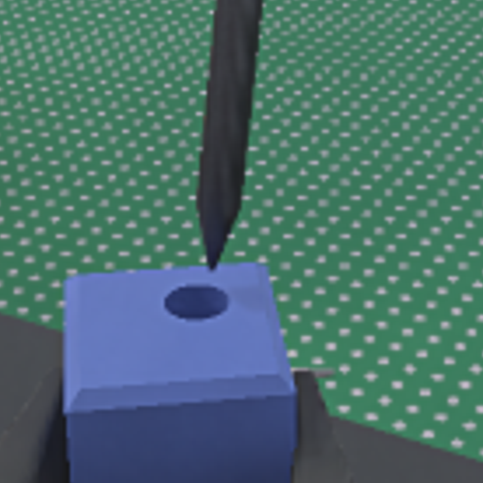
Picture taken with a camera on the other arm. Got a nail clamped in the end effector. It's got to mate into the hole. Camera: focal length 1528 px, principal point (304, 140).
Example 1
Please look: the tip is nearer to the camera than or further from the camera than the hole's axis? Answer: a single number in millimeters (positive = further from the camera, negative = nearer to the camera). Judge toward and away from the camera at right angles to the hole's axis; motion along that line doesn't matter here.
3
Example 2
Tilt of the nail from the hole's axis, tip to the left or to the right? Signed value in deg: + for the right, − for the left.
-7
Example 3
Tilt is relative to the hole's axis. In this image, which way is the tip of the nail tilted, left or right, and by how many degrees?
Left, 7 degrees
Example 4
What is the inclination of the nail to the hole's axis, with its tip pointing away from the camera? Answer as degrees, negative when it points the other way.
-12
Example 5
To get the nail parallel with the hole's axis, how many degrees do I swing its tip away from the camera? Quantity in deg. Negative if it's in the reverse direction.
12
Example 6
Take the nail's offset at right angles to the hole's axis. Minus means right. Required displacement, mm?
2 mm
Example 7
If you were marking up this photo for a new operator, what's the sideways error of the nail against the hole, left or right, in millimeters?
Right, 2 mm
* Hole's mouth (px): (197, 302)
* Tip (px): (211, 270)
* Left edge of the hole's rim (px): (163, 303)
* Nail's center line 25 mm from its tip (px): (234, 47)
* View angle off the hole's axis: 58°
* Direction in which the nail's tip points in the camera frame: [-0.11, 0.96, 0.24]
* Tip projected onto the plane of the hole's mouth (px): (212, 286)
